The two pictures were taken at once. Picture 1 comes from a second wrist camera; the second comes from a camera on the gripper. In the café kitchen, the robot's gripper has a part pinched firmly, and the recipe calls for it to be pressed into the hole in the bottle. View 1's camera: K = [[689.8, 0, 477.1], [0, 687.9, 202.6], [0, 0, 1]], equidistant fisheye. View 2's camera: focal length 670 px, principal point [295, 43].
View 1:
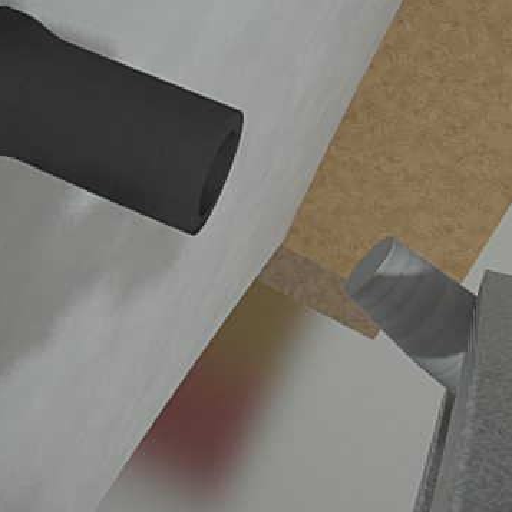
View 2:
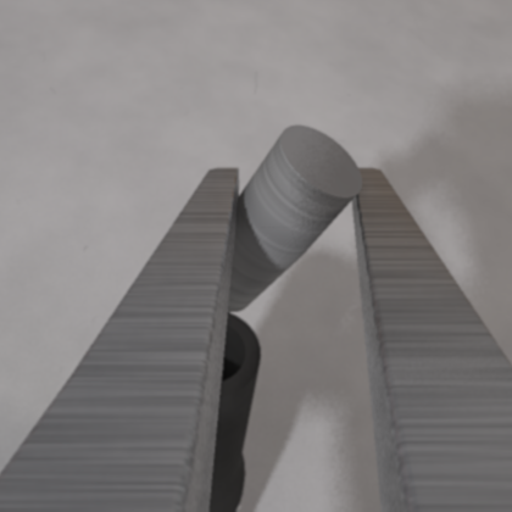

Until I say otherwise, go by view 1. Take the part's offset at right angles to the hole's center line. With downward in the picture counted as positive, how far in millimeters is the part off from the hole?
+4.7 mm
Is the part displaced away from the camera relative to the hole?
No
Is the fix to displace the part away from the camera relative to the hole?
Yes
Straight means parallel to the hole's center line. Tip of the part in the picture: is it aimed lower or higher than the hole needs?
higher
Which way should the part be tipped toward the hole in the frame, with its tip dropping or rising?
dropping
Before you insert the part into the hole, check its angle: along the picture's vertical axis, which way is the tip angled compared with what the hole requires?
Up
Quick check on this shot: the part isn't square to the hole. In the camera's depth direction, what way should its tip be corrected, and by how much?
Away from the camera, 11.8°
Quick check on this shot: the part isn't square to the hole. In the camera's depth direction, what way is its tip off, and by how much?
Toward the camera, 11.8°
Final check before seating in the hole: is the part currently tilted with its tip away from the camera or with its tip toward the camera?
It is tilted with its tip 11.8° toward the camera.
